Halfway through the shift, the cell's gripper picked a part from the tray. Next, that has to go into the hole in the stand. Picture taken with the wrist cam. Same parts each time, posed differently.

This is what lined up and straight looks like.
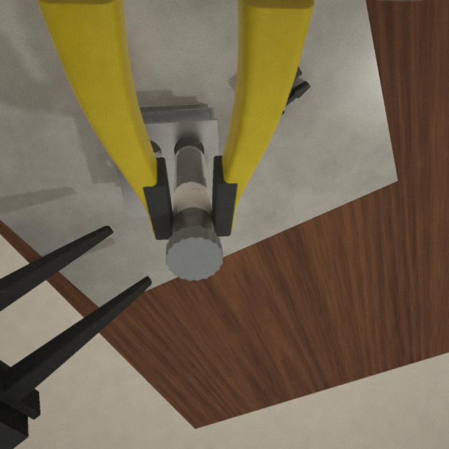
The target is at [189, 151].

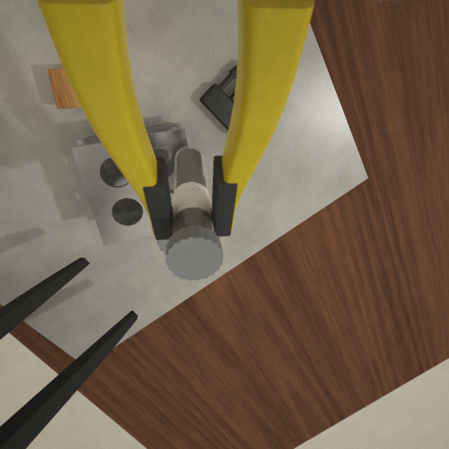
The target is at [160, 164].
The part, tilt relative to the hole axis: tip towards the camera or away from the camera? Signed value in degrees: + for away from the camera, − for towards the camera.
-7
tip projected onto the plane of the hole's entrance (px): [187, 155]

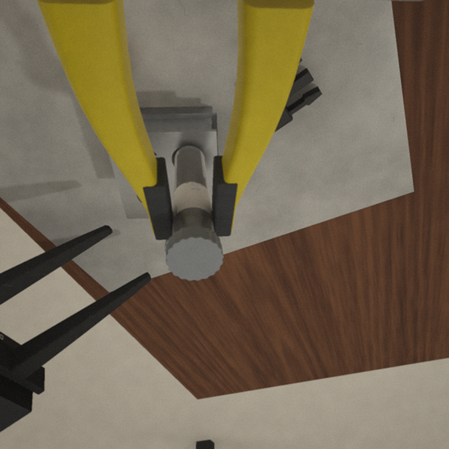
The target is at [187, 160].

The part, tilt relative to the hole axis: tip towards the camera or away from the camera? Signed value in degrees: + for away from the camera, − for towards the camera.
7

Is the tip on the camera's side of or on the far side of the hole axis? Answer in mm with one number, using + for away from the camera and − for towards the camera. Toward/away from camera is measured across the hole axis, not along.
-3
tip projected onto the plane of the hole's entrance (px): [190, 156]

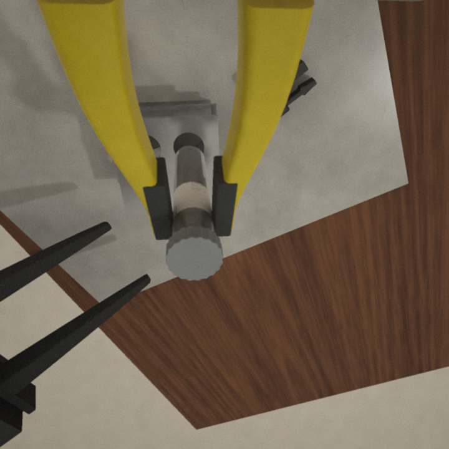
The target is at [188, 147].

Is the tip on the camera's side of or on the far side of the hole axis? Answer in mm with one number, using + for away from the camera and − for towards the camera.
4
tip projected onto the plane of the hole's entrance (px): [189, 153]

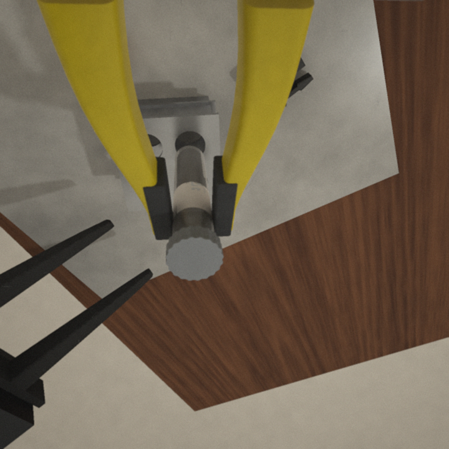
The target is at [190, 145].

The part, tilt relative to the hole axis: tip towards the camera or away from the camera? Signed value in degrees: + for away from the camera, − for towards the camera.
3

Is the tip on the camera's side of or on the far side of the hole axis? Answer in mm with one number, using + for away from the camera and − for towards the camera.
3
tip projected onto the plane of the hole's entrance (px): [189, 150]

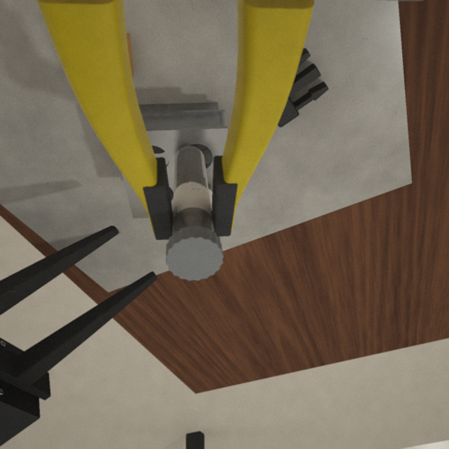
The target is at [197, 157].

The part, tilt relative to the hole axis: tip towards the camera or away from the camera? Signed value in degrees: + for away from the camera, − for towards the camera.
7
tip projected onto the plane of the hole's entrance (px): [189, 157]

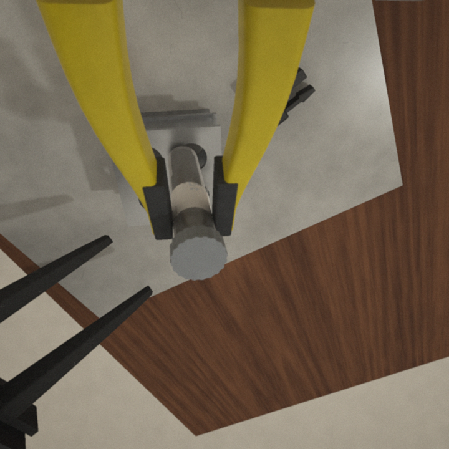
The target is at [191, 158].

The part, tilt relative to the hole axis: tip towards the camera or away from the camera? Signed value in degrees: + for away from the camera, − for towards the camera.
0

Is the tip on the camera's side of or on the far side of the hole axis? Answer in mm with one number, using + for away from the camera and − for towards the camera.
0
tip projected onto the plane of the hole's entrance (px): [182, 157]

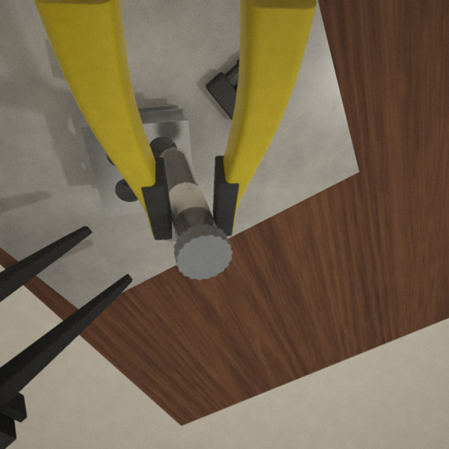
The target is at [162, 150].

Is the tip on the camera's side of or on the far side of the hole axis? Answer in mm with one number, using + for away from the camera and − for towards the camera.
-4
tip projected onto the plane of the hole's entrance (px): [170, 144]
